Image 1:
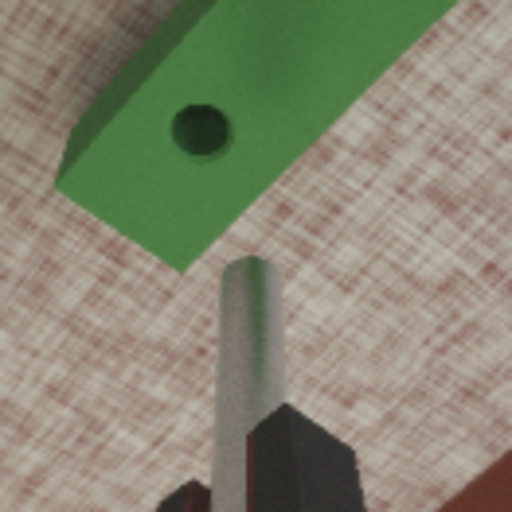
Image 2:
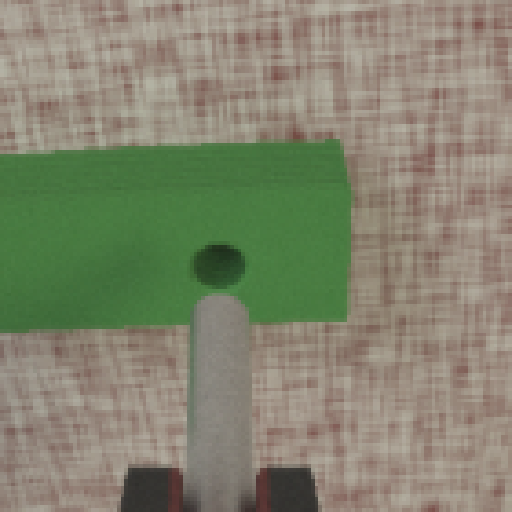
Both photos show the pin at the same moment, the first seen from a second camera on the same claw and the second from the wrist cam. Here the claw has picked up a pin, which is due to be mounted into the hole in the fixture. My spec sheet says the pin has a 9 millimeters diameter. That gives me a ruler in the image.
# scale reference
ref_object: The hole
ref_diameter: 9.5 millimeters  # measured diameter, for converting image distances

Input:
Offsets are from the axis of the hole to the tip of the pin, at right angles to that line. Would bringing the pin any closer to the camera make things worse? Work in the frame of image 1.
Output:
No

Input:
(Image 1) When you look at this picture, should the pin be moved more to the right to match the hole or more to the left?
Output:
left

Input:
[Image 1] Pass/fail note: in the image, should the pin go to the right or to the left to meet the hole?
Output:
To the left

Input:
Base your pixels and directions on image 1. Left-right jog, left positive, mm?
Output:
9 mm
